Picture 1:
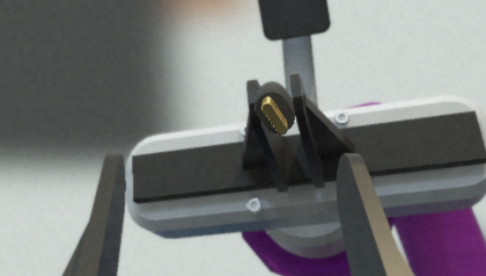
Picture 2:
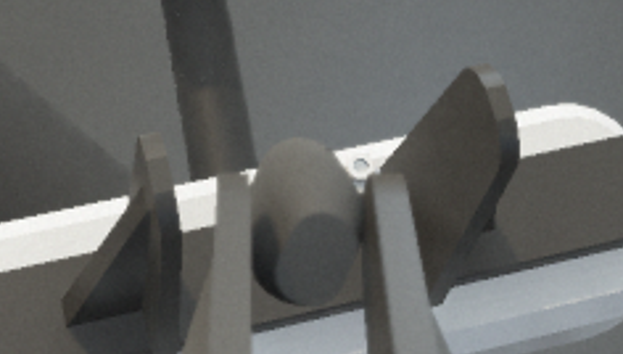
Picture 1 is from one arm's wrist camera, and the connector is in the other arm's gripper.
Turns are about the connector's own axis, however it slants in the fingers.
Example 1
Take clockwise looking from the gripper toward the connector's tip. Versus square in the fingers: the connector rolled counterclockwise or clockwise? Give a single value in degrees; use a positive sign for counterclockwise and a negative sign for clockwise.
-24

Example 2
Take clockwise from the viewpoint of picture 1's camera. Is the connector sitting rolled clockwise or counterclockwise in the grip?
counterclockwise

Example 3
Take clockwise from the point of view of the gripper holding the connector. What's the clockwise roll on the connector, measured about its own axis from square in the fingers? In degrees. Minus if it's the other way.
24
